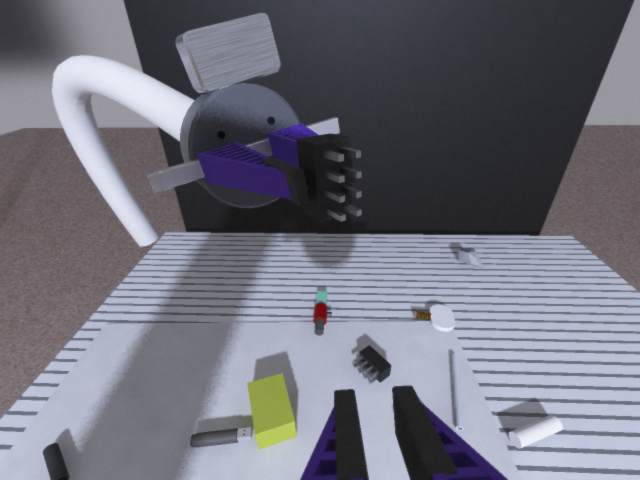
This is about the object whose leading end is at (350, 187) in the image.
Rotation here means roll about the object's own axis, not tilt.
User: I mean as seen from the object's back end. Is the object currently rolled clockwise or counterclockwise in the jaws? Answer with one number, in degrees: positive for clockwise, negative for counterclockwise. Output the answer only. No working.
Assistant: -7

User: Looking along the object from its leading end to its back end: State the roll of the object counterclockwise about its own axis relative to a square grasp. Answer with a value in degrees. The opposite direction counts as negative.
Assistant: -7

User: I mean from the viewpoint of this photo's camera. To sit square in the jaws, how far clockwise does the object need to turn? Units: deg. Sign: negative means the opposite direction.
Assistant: -7

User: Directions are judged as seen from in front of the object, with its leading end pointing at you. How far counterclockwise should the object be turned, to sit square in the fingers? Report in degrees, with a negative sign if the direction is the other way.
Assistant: +7

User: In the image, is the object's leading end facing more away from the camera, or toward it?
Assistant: toward
